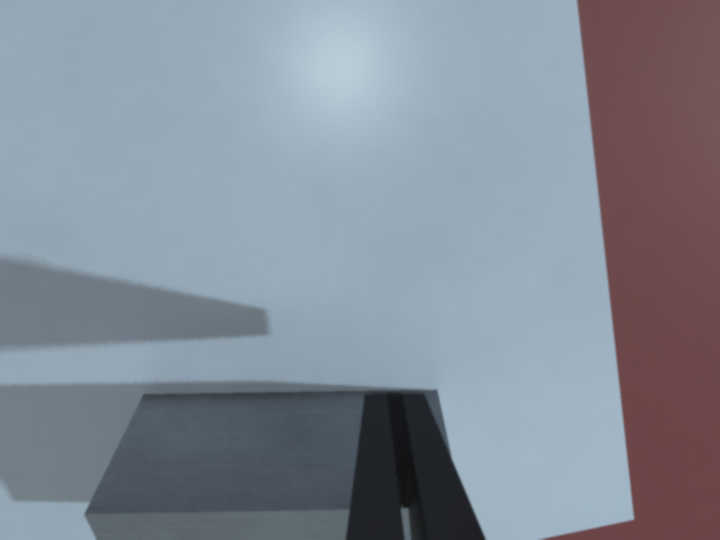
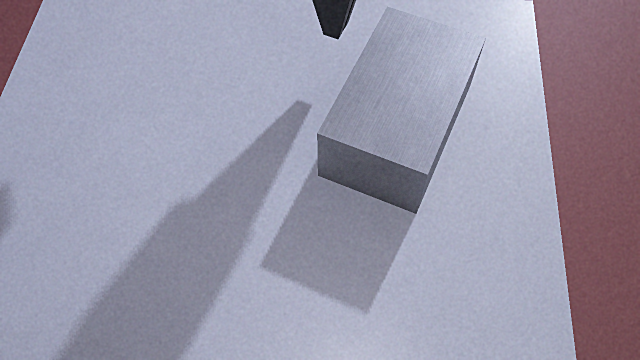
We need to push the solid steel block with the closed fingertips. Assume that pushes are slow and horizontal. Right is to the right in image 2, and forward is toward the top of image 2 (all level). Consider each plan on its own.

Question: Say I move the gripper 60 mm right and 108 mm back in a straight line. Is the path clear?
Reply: No

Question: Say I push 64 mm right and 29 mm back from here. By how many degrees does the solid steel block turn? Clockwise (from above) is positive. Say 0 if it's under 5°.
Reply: 42

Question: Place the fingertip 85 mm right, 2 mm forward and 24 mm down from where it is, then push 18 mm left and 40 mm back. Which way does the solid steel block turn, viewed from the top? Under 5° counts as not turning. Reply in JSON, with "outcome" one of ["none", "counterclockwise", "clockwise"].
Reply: {"outcome": "clockwise"}

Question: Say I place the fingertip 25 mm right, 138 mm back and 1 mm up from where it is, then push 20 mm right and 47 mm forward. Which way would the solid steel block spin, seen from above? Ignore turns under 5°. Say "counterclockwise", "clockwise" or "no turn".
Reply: counterclockwise

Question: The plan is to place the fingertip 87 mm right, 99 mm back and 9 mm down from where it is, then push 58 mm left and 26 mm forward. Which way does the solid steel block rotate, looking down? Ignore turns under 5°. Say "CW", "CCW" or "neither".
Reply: CW
